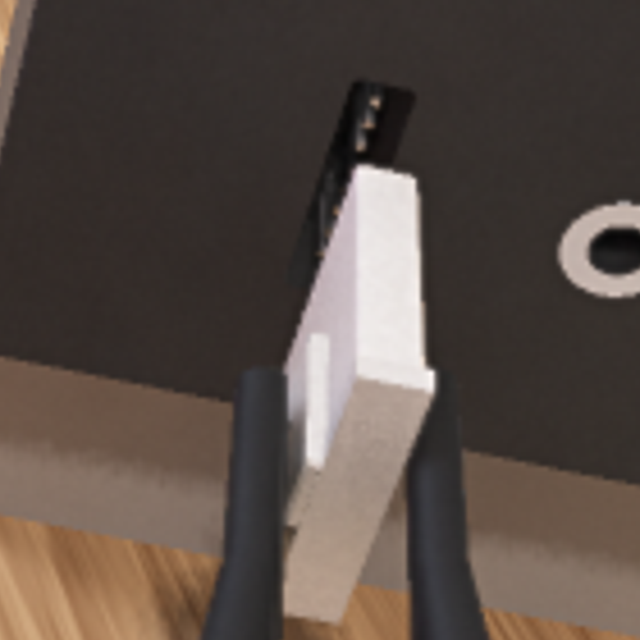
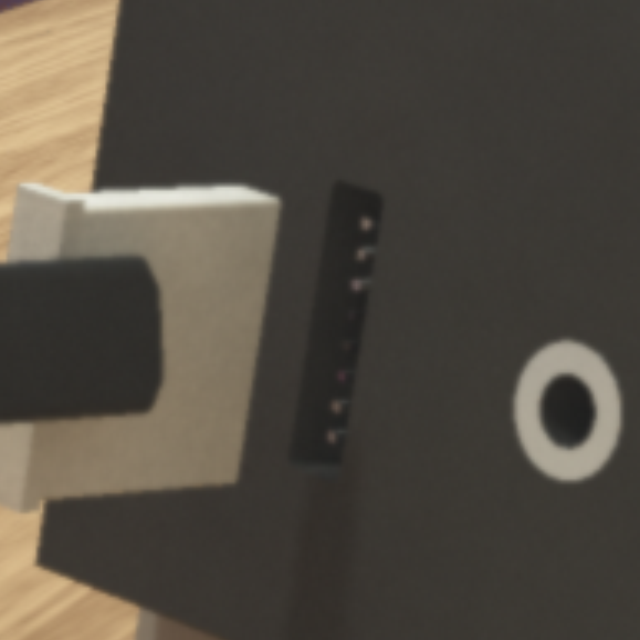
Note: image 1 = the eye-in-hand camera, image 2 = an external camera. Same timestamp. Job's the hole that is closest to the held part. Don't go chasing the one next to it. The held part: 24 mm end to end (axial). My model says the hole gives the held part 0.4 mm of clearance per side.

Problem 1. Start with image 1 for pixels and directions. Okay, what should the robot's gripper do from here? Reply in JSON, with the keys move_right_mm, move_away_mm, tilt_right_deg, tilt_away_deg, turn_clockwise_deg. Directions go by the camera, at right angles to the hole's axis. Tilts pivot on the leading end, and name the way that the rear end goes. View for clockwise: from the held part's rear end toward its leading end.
{"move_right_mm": -0.1, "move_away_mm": 0.2, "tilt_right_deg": 0, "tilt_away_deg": 0, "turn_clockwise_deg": 0}
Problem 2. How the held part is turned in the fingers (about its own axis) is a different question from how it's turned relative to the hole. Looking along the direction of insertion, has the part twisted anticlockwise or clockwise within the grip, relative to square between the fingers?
clockwise
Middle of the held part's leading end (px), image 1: (348, 276)
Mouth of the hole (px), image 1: (348, 191)
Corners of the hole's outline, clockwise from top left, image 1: (353, 77), (418, 92), (343, 297), (282, 284)
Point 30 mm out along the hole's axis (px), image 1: (346, 454)
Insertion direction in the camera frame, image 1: [0.00, -0.50, 0.87]
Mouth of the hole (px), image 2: (335, 331)
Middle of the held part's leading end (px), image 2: (238, 335)
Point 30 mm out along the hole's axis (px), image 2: (65, 349)
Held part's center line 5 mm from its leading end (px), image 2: (193, 337)
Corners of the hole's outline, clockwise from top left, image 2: (333, 178), (385, 194), (337, 484), (287, 465)
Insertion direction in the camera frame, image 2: [0.79, -0.08, 0.61]
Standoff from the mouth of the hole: 11 mm
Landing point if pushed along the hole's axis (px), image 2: (336, 328)
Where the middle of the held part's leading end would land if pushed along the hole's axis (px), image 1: (349, 189)
